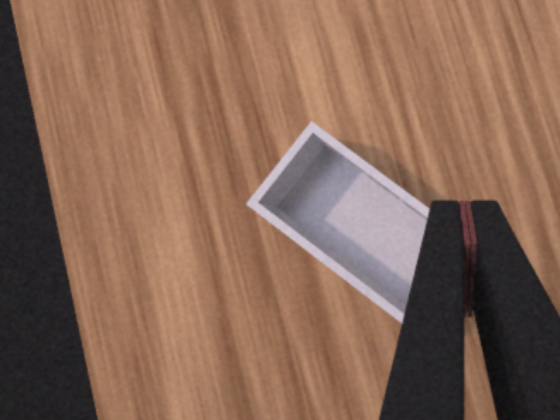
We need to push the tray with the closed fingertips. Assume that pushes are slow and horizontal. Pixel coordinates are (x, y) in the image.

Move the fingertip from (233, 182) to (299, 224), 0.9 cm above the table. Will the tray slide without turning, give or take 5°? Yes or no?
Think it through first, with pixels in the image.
In the image, it goes mostly right.
The center of mass is at (364, 224).
The push's line passes below the center of mass.
Pushing right, below the center of mass, turns it counterclockwise.
Answer: No
